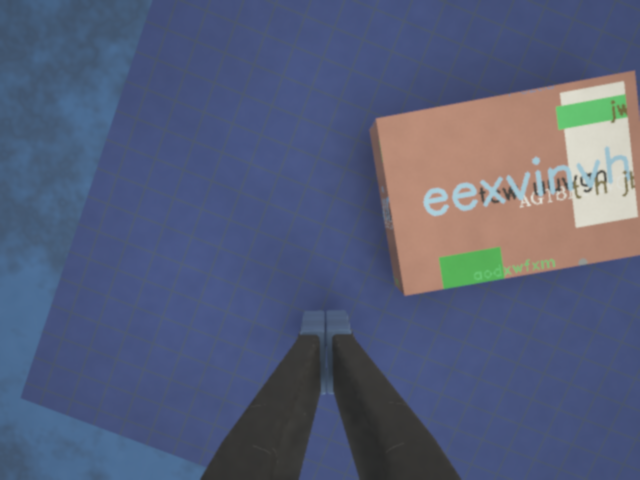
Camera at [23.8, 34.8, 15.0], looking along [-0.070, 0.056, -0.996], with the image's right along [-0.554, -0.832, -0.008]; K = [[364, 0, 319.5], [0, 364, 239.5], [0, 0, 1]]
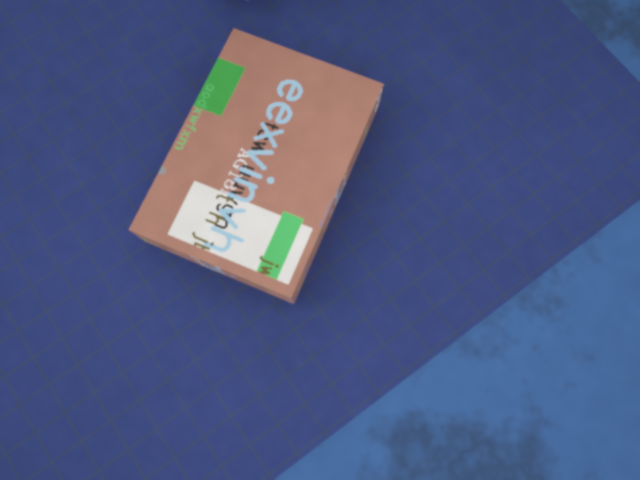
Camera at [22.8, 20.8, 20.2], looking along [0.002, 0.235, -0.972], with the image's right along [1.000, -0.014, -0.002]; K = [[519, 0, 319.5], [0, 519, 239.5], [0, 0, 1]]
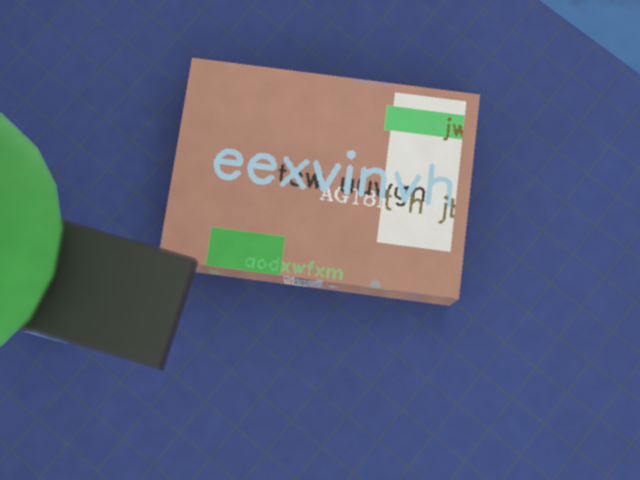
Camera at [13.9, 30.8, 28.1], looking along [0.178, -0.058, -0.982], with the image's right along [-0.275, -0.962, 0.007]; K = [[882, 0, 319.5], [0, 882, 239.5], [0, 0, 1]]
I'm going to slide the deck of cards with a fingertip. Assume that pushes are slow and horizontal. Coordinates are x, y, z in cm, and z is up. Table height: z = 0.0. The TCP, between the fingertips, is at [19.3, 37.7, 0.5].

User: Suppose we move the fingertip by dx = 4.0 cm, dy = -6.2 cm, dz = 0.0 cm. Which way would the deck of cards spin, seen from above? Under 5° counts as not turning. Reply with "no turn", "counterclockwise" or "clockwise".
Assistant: clockwise
